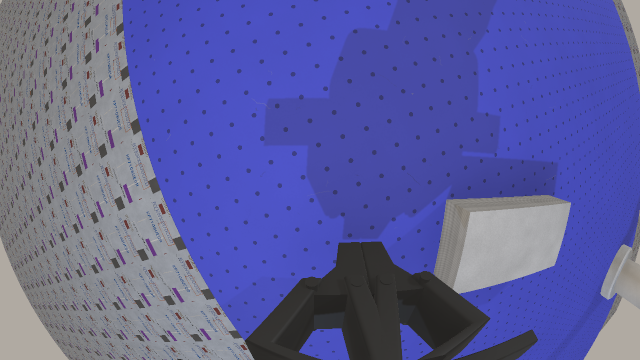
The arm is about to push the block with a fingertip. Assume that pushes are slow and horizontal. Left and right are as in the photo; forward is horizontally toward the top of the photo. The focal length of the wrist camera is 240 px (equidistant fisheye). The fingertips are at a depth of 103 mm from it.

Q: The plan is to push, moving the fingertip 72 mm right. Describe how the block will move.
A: It slides along with almost no turn.

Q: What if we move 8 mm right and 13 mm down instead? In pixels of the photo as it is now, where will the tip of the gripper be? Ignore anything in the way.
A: (368, 248)

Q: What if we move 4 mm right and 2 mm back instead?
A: (366, 265)
